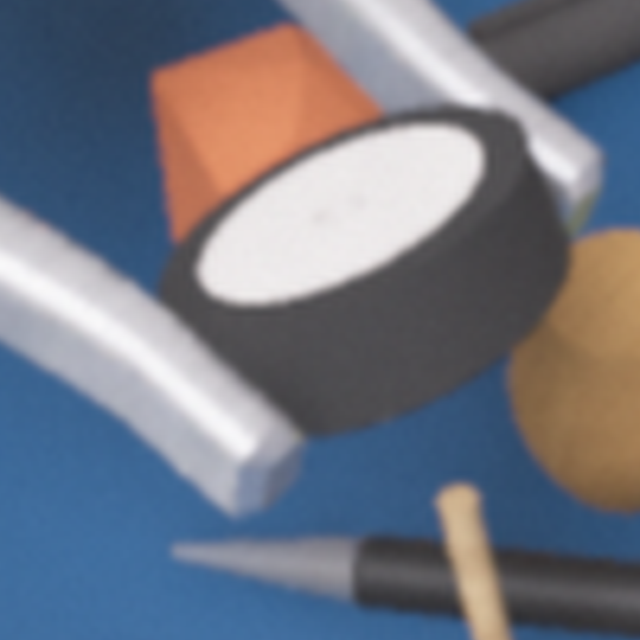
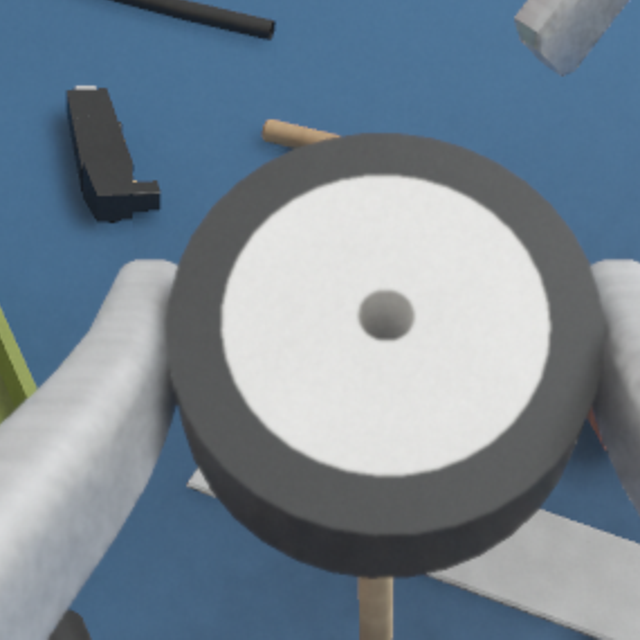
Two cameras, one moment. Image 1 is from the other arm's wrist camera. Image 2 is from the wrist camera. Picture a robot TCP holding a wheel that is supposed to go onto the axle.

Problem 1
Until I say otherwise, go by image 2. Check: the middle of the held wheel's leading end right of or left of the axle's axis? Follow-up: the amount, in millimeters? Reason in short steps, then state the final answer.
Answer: Leading end at (381, 375), axle at (374, 505)
Gap along the axis ≈ 28.4 mm
Pushed straight on, it lands at (381, 523)
Its miss has a component of 6.5 px right
Scale that way ≈ 8.27 px/mm
Offset = 6.5 / 8.27 = 0.8 mm
=> Right, 0.8 mm
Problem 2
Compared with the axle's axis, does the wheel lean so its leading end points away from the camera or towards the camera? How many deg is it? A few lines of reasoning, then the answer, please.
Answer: Leading end at (381, 375)
10 mm back along its center line: (384, 334)
If it were straight, that would be at (381, 313)
The difference has a component of 18.8 px towards the camera
At about 7.7 px/mm, that's 18.8 / 7.7 = 2.4 mm
Its rear end leans asin(2.4 / 10) = 14° that way, so its leading end points away from the camera
=> Away, 14 deg
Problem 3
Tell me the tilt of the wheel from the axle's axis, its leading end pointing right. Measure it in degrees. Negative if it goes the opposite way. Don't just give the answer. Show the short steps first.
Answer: Leading end at (381, 375)
10 mm back along its center line: (384, 334)
If it were straight, that would be at (381, 313)
The difference has a component of 3.4 px right
At about 9.88 px/mm, that's 3.4 / 9.88 = 0.3 mm
Its rear end leans asin(0.3 / 10) = 2° that way, so its leading end points left
=> -2
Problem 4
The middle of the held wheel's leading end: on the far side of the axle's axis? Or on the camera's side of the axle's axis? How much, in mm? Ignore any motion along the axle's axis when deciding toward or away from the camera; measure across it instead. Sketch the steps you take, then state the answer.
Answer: Image 2: leading end at (381, 375), axle at (374, 505)
Image 1: leading end at (391, 316), axle at (457, 500)
Let g be the gap along the axis, d the offset away from image 2's camera, and s the offset to the right in image 2
s ≈ 0.8 mm
In image 2 it looks 13.2 mm out along the axis: 0.54 g + 0.84 d = 13.2
In image 1 it looks 21.3 mm out along the axis: 0.71 g - 0.54 d - 0.44 s = 21.3
Solving: g = 28.5 mm, d = -2.6 mm
=> Camera's side, 2.6 mm
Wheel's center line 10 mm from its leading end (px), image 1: (355, 242)
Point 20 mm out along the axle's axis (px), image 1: (426, 376)
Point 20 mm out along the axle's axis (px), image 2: (374, 404)
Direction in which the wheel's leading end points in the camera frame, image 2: [-0.04, 0.58, 0.82]
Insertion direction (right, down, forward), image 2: [0.00, 0.76, 0.65]
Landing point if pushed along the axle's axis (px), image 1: (437, 496)
